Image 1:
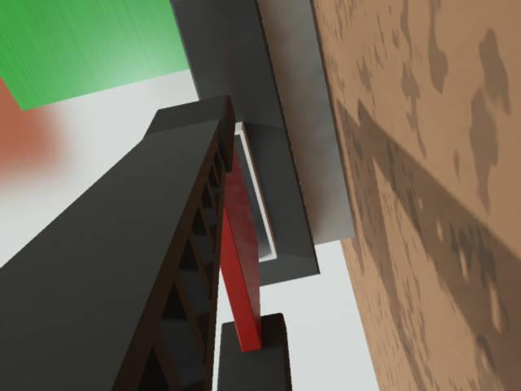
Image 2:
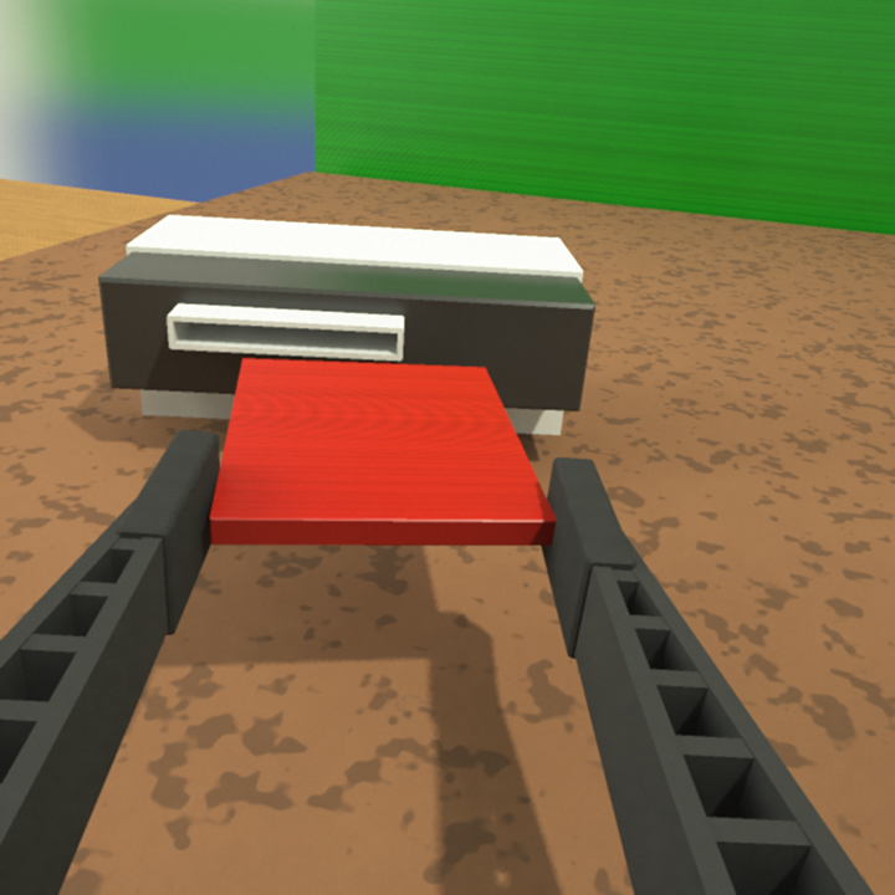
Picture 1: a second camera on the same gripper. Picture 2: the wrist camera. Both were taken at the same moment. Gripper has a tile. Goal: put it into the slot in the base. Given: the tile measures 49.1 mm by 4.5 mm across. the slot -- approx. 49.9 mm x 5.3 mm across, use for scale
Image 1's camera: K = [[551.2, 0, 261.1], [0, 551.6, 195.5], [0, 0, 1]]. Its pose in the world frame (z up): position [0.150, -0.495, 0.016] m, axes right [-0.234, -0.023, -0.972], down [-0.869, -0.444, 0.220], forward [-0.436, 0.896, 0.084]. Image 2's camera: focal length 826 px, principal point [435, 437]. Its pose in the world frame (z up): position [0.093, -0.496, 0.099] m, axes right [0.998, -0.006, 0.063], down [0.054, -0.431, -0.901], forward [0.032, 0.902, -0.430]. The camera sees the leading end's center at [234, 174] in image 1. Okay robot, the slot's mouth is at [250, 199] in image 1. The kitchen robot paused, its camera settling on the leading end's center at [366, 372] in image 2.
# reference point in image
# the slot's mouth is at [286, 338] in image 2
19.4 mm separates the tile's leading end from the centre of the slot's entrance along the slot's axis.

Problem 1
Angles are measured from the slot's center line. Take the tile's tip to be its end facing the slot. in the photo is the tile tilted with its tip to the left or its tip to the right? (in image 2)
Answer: left
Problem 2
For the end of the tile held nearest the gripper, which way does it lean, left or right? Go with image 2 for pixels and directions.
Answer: right
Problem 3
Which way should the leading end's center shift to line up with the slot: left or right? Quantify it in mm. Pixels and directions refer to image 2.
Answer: 18.2 mm left
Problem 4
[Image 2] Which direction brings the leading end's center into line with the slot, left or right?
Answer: left
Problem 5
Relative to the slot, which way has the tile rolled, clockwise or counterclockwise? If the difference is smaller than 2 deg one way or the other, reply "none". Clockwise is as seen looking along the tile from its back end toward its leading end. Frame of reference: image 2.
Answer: none
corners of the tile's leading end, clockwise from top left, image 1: [208, 98], [223, 95], [258, 243], [244, 246]
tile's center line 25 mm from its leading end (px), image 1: [232, 201]
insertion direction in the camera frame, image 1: [-0.02, -0.43, 0.90]
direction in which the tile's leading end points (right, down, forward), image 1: [-0.02, -0.33, 0.94]
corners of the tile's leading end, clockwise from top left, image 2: [242, 358], [484, 366], [482, 386], [243, 378]
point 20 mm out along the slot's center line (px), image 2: [272, 370]
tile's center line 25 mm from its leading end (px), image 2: [373, 427]
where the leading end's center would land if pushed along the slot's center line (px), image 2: [370, 341]
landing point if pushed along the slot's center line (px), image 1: [235, 152]
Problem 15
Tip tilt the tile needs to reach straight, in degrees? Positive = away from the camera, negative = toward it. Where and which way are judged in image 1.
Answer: -6°
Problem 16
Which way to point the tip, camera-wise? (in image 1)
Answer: Toward the camera.
